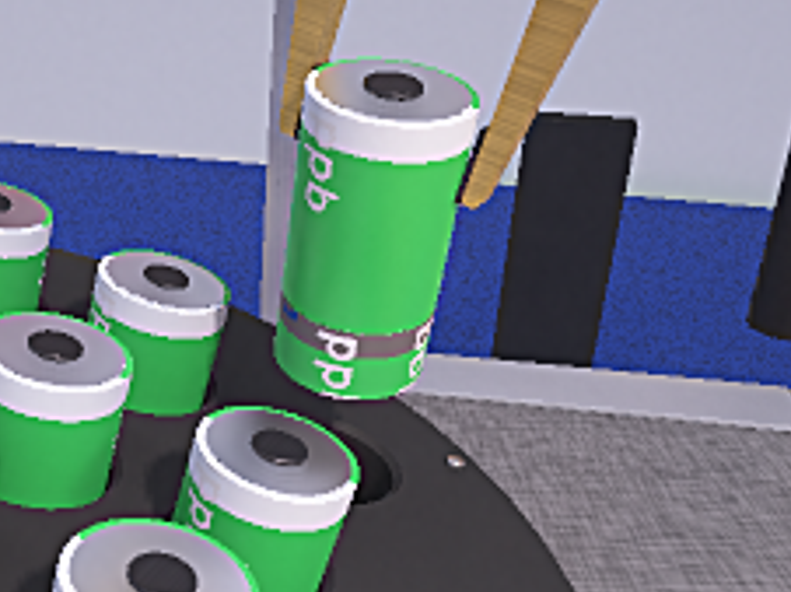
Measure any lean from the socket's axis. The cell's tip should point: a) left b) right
a
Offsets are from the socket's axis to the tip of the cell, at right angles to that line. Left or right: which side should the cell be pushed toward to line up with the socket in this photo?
right
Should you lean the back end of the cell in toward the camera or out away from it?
away
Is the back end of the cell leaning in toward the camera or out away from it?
toward
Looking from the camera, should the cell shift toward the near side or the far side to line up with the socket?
Far side
